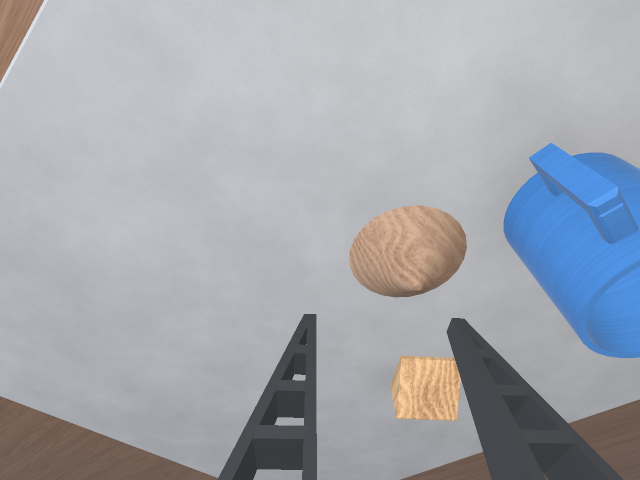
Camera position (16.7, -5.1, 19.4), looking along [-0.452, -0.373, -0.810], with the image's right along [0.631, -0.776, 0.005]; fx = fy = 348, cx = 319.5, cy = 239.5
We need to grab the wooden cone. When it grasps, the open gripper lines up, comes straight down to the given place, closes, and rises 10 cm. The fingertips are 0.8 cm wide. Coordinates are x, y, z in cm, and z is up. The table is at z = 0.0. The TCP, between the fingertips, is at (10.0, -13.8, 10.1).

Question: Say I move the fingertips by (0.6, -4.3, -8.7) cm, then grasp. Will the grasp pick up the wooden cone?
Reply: No

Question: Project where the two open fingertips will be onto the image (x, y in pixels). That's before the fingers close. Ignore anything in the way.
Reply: (374, 238) and (456, 241)

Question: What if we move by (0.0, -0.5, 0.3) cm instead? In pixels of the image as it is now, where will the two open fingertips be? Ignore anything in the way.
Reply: (326, 334) and (460, 337)

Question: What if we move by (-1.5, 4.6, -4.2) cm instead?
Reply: (217, 225) and (332, 229)

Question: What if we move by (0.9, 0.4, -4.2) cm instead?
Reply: (321, 239) and (432, 242)

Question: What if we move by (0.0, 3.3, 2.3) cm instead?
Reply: (230, 334) and (403, 338)

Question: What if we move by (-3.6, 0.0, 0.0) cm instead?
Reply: (264, 364) and (384, 367)

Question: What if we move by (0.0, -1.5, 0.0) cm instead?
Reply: (343, 336) and (471, 339)

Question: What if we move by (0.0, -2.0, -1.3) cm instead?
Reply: (351, 317) and (469, 321)

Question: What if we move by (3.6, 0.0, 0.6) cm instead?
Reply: (384, 278) and (540, 282)
